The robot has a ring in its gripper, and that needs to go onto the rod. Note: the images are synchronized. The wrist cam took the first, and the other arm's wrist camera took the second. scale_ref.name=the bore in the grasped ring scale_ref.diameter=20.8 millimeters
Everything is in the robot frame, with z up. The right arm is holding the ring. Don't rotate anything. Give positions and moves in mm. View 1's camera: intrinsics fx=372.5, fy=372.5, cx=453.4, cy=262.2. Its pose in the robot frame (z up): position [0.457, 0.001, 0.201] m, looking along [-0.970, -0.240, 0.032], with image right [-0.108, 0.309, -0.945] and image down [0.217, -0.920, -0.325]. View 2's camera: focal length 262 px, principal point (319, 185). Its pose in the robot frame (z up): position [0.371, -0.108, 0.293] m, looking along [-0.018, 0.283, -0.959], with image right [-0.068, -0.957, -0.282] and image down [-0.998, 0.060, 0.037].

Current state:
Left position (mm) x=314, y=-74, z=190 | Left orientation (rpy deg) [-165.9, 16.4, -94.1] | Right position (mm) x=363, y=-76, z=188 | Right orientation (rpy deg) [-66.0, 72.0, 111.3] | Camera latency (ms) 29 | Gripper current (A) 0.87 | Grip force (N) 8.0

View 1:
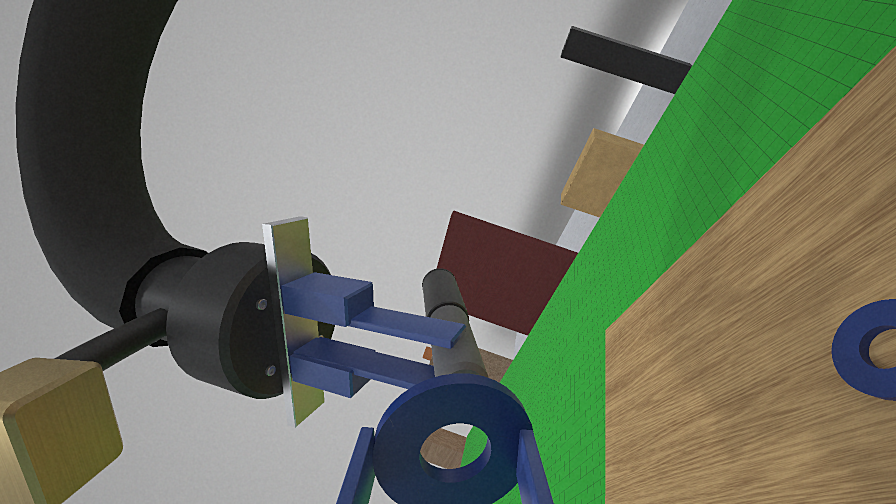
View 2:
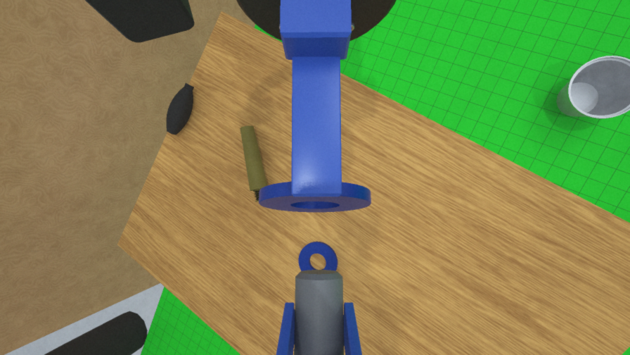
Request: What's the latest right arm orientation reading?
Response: [-66.0, 72.0, 111.3]

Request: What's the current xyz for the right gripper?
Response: x=363, y=-76, z=188

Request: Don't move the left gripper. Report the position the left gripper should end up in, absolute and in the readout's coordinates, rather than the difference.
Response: x=314, y=-74, z=190
